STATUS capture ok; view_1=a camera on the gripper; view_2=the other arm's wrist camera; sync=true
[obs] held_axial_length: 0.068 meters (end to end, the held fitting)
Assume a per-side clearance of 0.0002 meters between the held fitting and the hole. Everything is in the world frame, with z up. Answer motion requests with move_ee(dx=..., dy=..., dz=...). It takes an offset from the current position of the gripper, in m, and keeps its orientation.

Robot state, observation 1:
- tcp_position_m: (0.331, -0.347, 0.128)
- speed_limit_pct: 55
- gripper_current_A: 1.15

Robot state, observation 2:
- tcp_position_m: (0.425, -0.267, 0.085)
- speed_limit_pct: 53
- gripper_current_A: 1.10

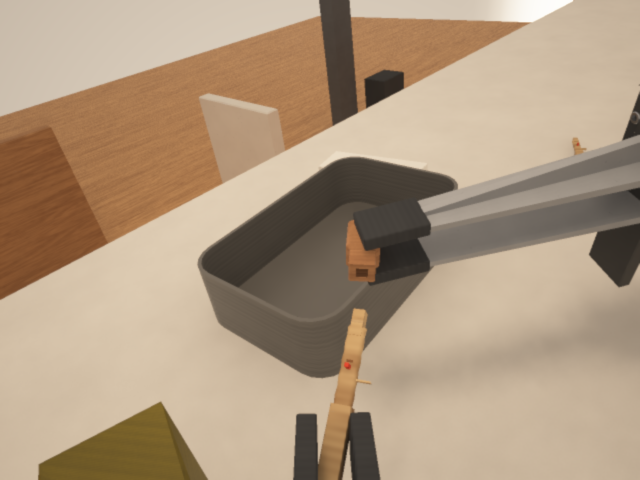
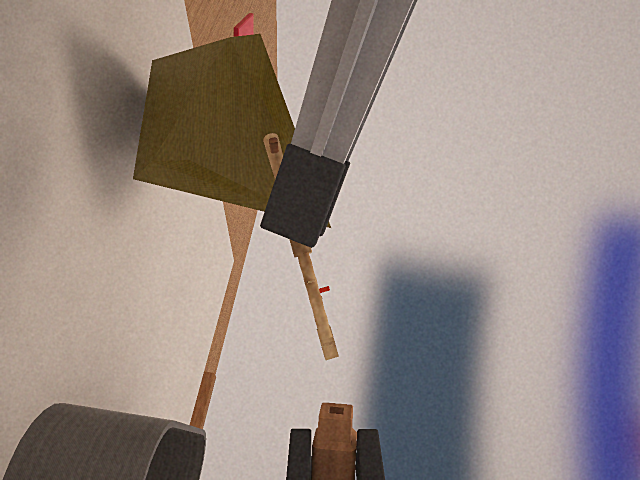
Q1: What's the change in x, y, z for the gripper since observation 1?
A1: (0.094, 0.080, -0.043)
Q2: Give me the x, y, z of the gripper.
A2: (0.425, -0.267, 0.085)
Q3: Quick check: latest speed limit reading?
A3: 53%
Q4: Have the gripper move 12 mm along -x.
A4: move_ee(dx=-0.012, dy=0.000, dz=0.000)
